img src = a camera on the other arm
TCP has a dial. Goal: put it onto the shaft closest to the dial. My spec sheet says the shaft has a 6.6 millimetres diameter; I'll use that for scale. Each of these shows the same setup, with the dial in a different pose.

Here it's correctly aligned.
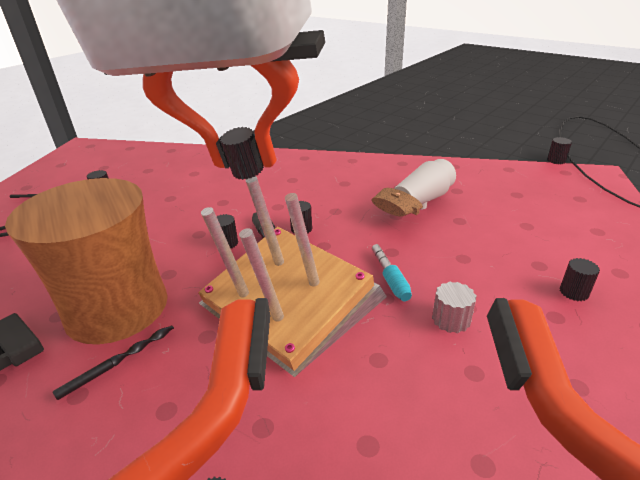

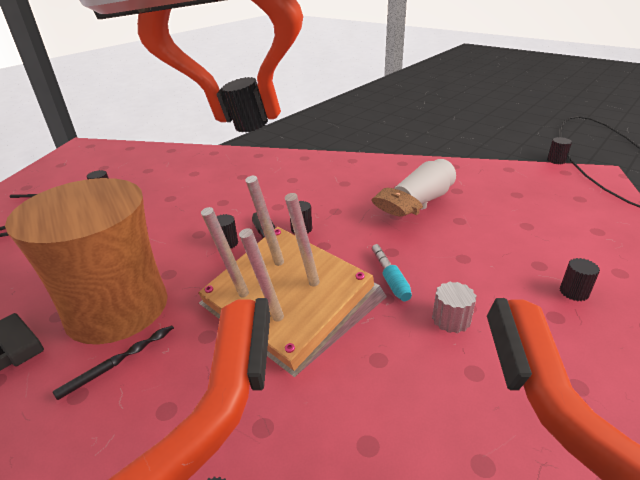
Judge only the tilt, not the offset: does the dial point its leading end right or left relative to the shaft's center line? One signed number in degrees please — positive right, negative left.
1

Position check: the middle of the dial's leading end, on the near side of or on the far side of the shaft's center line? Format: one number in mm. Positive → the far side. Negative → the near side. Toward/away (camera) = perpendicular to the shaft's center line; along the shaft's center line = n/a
3.4
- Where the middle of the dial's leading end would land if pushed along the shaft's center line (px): (266, 171)

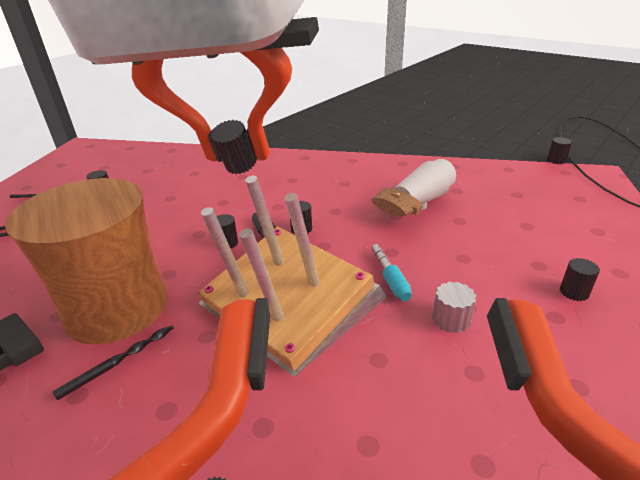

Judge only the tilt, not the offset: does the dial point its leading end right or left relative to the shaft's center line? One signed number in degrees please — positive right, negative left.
3

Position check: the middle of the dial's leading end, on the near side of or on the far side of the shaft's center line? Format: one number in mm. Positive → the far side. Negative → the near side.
-1.3
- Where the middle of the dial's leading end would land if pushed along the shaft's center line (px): (247, 181)

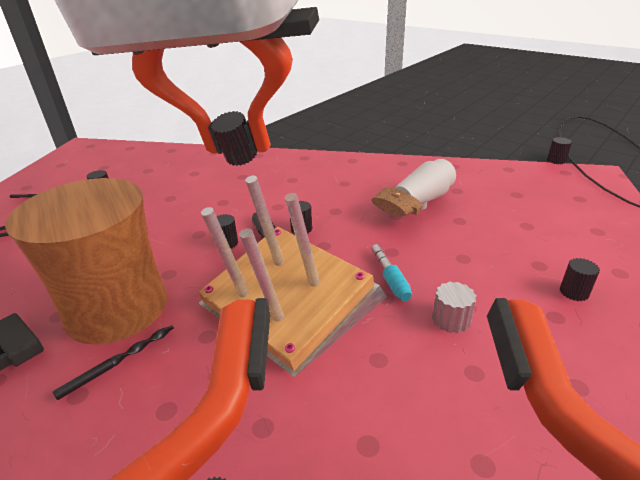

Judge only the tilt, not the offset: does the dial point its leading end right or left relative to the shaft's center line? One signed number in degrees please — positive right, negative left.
3

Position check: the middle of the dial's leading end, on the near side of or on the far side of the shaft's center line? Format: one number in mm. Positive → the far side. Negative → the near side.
1.3
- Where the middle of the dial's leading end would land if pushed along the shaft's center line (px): (249, 178)

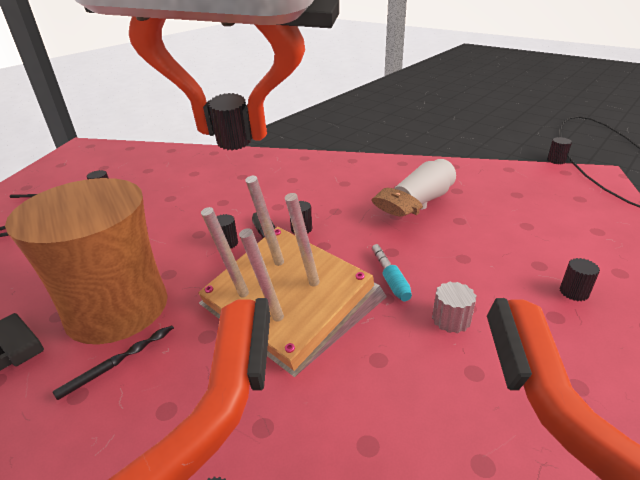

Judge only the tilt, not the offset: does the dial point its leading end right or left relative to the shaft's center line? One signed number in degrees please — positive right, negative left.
-8

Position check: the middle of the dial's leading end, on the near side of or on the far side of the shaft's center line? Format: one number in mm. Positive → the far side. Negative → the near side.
-3.0
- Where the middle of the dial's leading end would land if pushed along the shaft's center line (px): (248, 183)

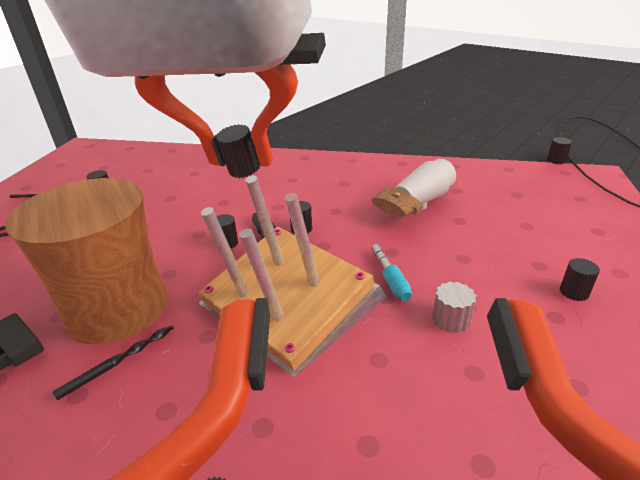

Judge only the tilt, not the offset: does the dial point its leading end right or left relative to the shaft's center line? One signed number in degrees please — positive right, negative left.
0

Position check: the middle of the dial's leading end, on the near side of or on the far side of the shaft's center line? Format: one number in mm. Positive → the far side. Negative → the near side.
-2.4
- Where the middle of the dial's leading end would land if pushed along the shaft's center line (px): (249, 182)

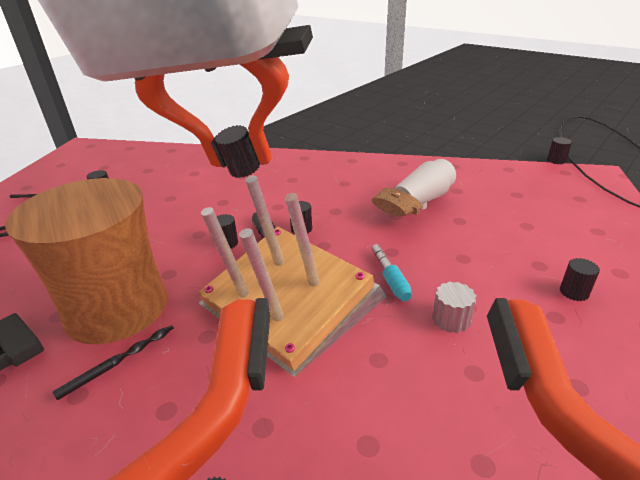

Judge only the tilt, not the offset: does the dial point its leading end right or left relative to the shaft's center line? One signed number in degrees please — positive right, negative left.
3

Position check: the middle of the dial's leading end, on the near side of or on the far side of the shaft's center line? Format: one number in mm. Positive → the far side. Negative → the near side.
1.9
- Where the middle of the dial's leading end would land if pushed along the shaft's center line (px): (248, 178)

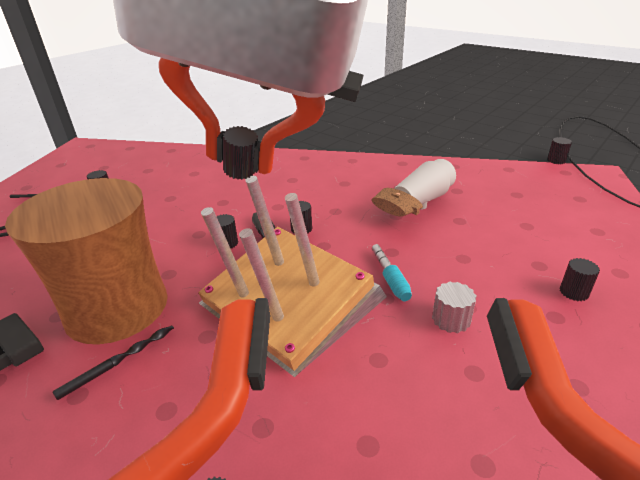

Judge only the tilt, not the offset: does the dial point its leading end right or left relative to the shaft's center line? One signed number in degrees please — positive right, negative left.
-17
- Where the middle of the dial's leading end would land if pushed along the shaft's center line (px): (243, 181)
